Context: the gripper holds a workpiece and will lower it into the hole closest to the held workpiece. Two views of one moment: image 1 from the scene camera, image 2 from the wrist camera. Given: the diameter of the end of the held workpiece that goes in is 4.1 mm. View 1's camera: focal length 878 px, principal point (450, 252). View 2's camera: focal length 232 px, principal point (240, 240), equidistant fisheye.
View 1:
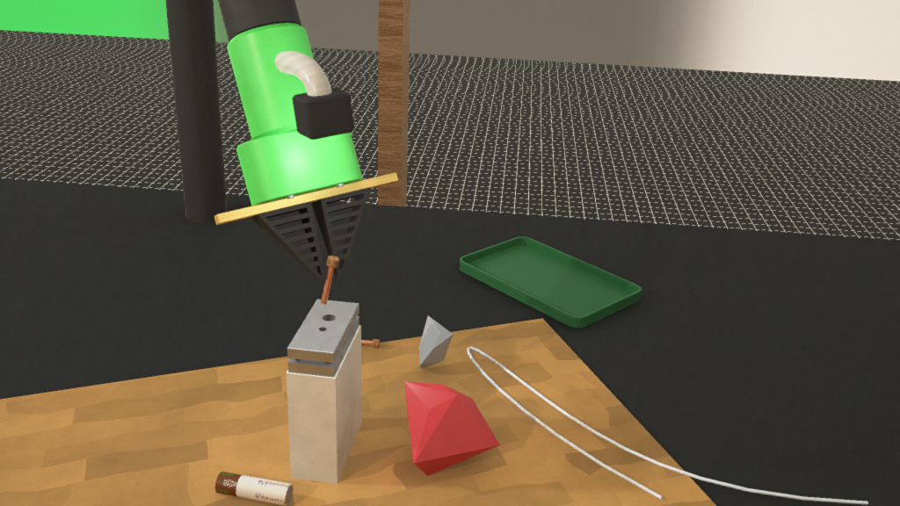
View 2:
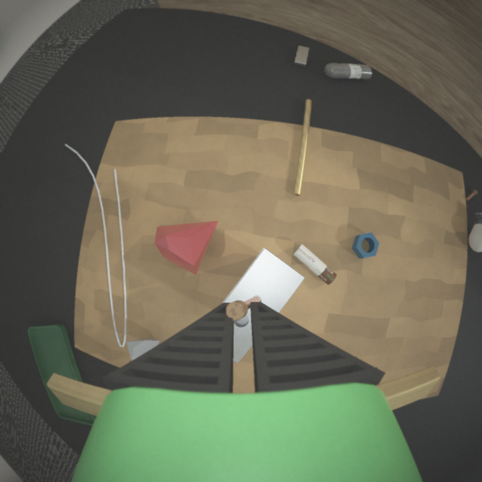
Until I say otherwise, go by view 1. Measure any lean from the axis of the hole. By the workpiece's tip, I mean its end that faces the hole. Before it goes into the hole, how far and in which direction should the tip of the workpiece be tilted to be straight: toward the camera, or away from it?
5° away from the camera

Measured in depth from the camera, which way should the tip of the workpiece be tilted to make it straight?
Away from the camera

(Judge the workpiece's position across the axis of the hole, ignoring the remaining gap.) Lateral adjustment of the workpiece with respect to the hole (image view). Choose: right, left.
Left

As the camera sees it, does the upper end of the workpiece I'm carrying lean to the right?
Yes

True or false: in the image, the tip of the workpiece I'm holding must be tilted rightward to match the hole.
True

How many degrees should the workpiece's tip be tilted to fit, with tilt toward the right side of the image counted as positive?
13°

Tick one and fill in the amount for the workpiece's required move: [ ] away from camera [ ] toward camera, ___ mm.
Away from camera, 3 mm

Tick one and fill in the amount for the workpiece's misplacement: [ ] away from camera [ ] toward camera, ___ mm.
Toward camera, 3 mm
